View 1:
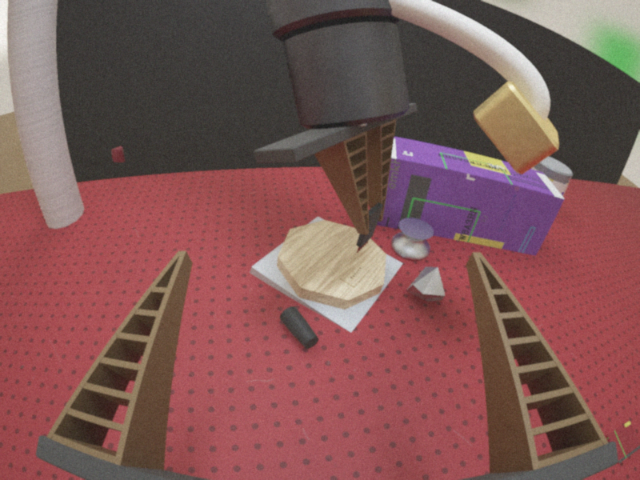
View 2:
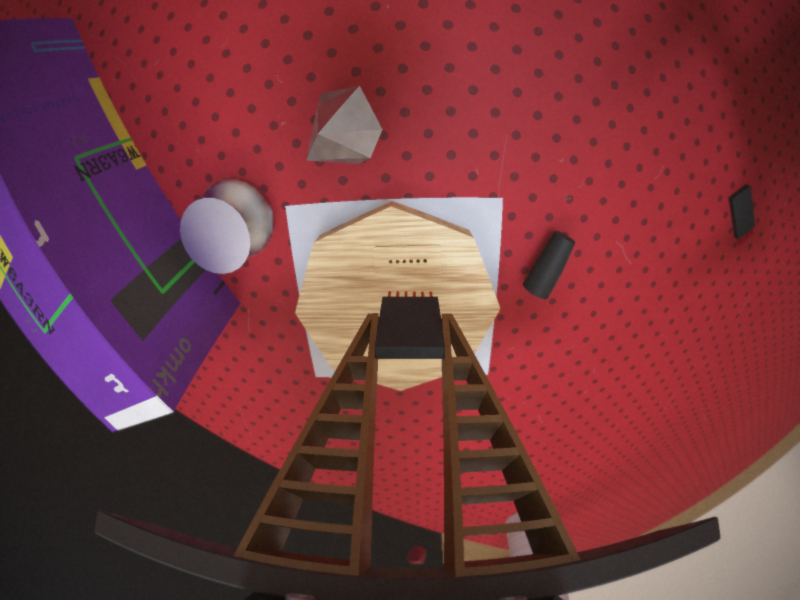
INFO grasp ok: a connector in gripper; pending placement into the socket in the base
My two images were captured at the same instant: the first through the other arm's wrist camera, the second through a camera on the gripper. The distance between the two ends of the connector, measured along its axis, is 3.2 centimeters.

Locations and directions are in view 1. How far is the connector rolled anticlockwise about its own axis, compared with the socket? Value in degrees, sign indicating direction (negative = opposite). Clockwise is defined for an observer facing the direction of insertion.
-2

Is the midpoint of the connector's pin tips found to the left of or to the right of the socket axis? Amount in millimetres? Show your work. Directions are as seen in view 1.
Tip at (362, 247), socket at (356, 272)
Gap along the axis ≈ 24.0 mm
Pushed straight in, it lands at (354, 272)
Its miss has a component of 1.9 px to the left
Scale that way ≈ 1.41 px/mm
Offset = 1.9 / 1.41 = 1.3 mm
So: Left, 1.3 mm

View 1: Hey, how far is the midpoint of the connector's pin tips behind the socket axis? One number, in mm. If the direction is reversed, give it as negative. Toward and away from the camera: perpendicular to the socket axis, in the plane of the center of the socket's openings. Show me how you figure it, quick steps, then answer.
View 1: tip at (362, 247), socket at (356, 272)
View 2: tip at (410, 292), socket at (407, 261)
Let g be the gap along the axis, d the offset away from view 1's camera, and s the offset to the right in view 1
s ≈ -1.4 mm
In view 1 it looks 16.9 mm out along the axis: 0.72 g + 0.7 d = 16.9
In view 2 it looks 0.9 mm across the axis (right is positive): -0.94 d - 0.34 s = 0.9
Solving: g = 23.9 mm, d = -0.5 mm
So: -0.5

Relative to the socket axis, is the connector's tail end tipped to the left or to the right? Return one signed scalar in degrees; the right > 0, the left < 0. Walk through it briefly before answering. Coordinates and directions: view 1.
Tip at (362, 247)
30 mm back along its center line: (374, 211)
If it were straight, that would be at (374, 211)
The difference has a component of 0.0 px to the left
At about 1.65 px/mm, that's 0.0 / 1.65 = 0.0 mm
Its tail end leans asin(0.0 / 30) = 0° that way
So: 0

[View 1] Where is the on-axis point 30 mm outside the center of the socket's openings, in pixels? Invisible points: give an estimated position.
(366, 241)

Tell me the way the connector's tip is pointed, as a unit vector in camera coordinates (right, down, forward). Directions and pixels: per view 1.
[-0.16, 0.75, 0.65]

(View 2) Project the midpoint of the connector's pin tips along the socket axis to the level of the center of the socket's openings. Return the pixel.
(410, 264)

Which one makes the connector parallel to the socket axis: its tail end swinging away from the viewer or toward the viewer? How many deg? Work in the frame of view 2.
0°

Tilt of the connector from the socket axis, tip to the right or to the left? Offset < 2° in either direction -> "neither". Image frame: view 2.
neither

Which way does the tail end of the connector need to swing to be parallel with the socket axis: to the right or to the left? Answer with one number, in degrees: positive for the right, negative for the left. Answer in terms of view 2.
0
